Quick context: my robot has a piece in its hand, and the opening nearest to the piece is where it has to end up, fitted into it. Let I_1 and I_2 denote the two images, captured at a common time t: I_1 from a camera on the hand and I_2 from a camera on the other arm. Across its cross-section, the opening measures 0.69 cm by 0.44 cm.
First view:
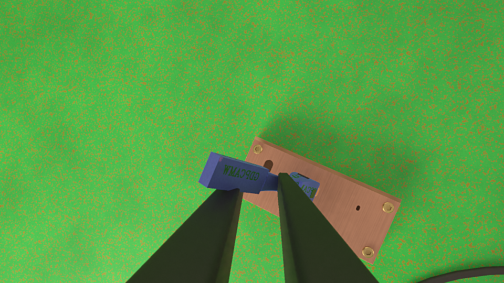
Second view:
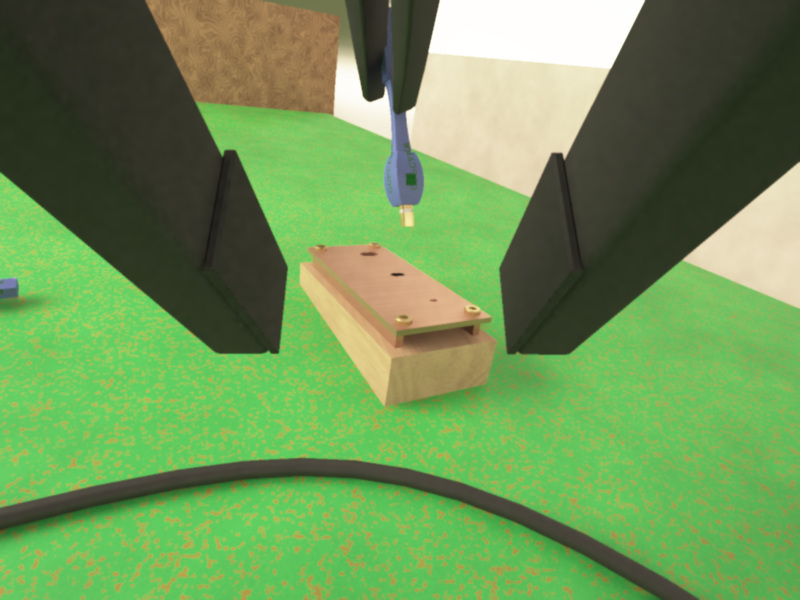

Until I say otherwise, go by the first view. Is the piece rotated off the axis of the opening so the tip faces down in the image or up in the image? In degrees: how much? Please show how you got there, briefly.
Tip at (315,191)
50 mm back along its center line: (273,182)
If it were straight, that would be at (313,202)
The difference has a component of 17.9 px up in the image
At about 2.44 px/mm, that's 17.9 / 2.44 = 7.3 mm
Its rear end leans asin(7.3 / 50) = 8° that way, so its tip points down in the image
Final answer: down, 8°
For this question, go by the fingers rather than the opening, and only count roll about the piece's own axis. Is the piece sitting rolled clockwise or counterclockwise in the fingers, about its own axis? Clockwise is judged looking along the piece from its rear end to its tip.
clockwise
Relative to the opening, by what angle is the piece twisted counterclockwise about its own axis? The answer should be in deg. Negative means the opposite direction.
1
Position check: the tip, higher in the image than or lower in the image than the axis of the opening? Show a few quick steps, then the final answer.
Tip at (315,191), opening at (310,186)
Gap along the axis ≈ 23.3 mm
Pushed straight in, it lands at (316,188)
Its miss has a component of 1.6 px down in the image
Scale that way ≈ 1.53 px/mm
Offset = 1.6 / 1.53 = 1.0 mm
Final answer: lower
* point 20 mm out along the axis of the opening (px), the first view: (309,188)
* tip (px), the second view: (407,226)
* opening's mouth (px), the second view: (397,274)
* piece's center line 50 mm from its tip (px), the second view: (397,109)
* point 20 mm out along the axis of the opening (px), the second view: (401,231)
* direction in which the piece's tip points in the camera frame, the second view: [0.08, 0.99, 0.06]
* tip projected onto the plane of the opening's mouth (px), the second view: (402,277)
